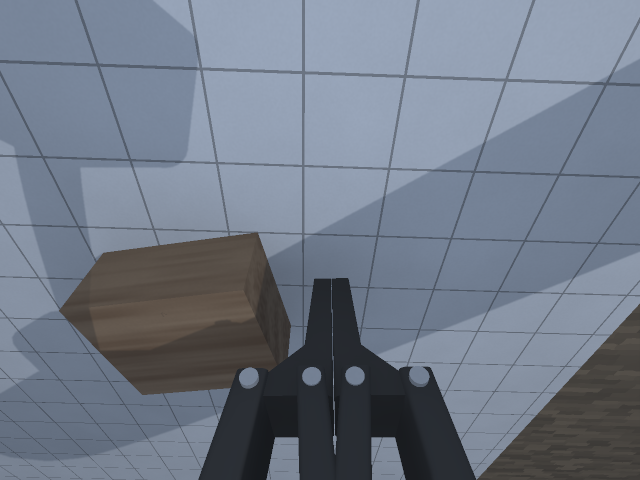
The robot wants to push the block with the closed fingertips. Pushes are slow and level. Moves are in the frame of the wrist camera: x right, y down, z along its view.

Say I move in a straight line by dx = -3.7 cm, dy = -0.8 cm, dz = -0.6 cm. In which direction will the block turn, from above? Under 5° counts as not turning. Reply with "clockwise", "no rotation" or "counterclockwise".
counterclockwise

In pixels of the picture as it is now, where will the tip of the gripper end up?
(218, 281)

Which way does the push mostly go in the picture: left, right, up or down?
left

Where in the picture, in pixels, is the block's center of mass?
(196, 319)

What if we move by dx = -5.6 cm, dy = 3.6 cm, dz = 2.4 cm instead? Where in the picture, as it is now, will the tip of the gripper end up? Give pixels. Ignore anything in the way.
(195, 377)
